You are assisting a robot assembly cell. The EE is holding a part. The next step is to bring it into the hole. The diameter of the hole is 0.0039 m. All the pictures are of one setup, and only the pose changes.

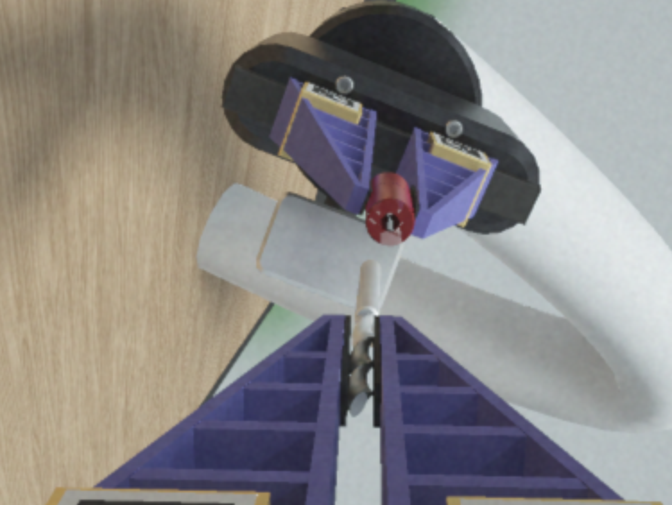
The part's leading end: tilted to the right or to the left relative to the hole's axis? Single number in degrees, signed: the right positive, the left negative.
2
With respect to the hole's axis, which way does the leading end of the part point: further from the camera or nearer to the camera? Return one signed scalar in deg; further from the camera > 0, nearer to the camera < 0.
0
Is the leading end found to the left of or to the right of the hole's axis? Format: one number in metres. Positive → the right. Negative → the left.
-0.0040

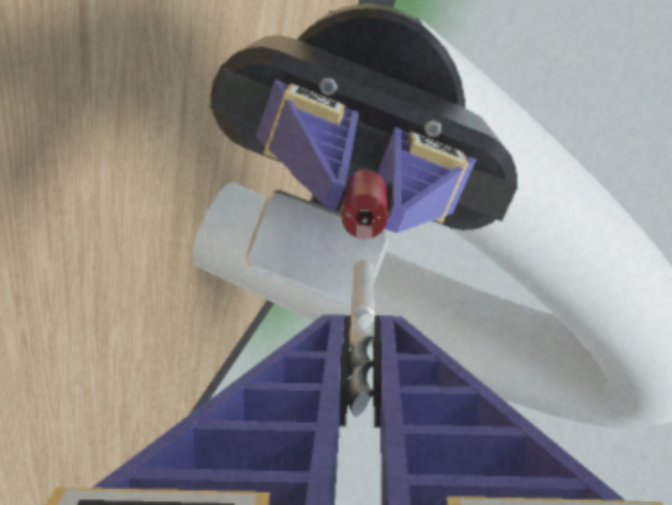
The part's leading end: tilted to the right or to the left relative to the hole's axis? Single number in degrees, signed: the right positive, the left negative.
0
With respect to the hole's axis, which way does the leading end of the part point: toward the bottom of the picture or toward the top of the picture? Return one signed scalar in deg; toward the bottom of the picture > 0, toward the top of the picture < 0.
0
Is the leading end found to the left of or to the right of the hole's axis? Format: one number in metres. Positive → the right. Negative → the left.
0.0000
